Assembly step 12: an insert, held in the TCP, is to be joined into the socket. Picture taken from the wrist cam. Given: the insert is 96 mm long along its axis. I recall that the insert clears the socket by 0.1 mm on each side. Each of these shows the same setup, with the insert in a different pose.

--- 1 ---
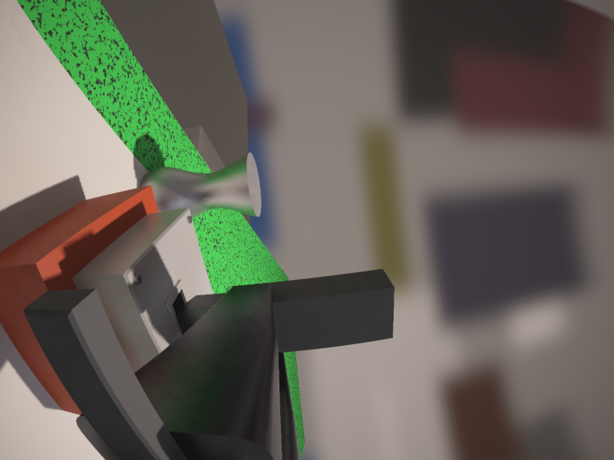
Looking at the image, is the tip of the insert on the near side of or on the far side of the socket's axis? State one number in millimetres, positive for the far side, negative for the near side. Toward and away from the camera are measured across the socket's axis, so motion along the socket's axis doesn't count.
-4.5
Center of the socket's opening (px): (185, 317)
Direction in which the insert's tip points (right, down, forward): [-0.99, 0.12, 0.01]
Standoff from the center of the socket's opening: 0.3 mm

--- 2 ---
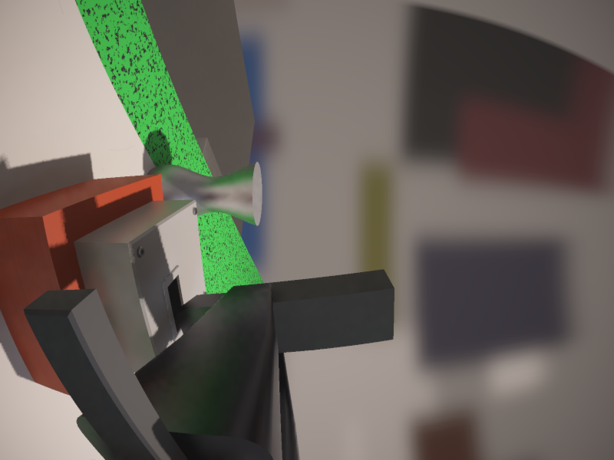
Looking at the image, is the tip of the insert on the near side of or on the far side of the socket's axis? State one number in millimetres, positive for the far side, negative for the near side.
-0.7
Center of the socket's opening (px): (177, 303)
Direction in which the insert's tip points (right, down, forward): [-0.99, 0.12, 0.05]
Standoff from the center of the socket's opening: 3.8 mm

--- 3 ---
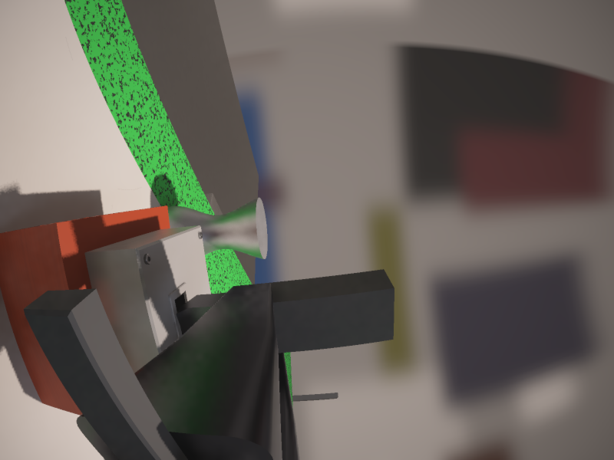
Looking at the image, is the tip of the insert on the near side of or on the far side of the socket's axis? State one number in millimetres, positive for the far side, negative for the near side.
-4.9
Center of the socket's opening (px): (185, 319)
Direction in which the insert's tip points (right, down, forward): [-0.99, 0.12, 0.05]
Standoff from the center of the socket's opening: 1.1 mm

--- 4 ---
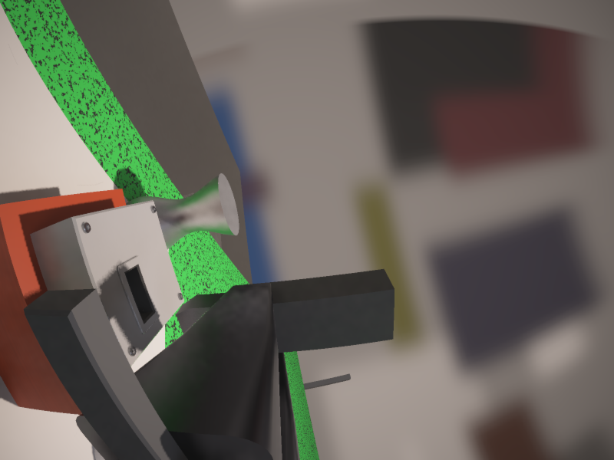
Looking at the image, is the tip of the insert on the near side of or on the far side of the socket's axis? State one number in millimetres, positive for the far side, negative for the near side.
10.5
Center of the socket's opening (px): (140, 293)
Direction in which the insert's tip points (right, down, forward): [-0.99, 0.12, 0.05]
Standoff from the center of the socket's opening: 14.1 mm

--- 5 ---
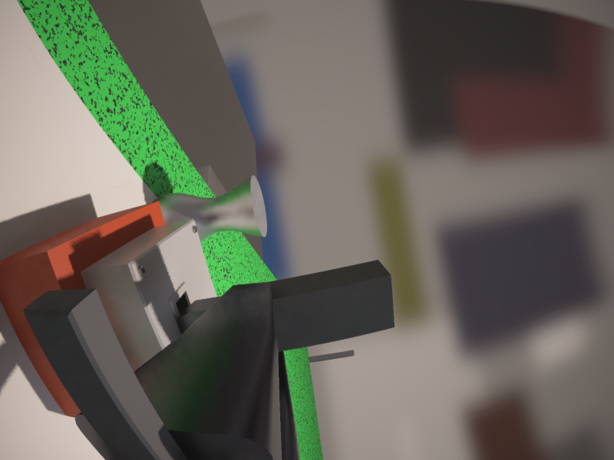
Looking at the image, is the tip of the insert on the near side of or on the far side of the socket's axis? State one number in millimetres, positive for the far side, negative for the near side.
-8.5
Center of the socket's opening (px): (189, 318)
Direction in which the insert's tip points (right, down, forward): [-0.98, 0.19, -0.01]
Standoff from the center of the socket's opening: 0.5 mm

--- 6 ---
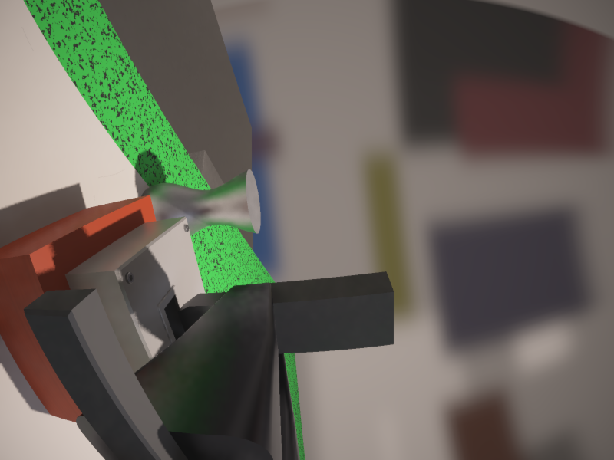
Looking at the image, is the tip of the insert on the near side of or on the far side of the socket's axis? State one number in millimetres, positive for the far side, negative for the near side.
2.6
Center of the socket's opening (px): (177, 323)
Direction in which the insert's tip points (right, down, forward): [-0.99, 0.11, 0.12]
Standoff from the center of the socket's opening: 2.9 mm

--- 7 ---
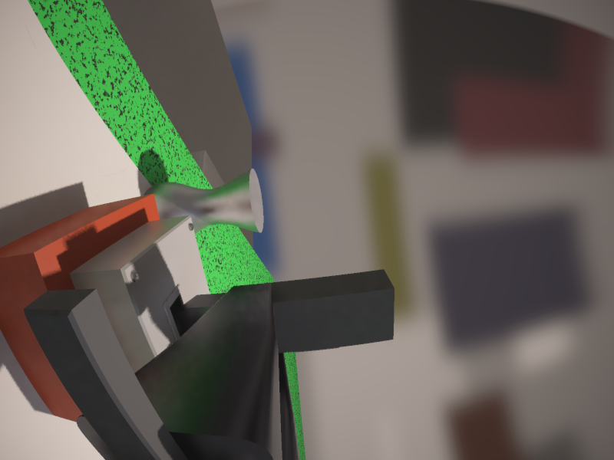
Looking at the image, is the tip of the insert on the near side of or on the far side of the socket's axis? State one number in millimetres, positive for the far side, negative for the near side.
0.0
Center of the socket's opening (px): (182, 322)
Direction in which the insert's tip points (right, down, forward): [-0.99, 0.12, 0.05]
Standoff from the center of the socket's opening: 0.1 mm

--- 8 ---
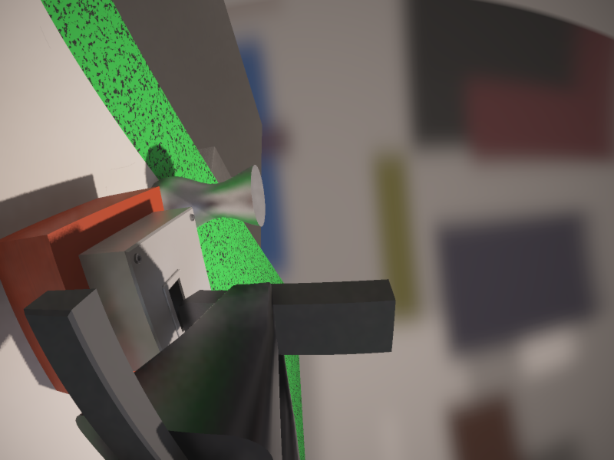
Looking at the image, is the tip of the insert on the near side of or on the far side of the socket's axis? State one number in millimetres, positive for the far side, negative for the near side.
-8.2
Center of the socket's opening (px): (180, 305)
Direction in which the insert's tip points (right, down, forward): [-0.99, 0.05, 0.12]
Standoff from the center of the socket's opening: 6.1 mm
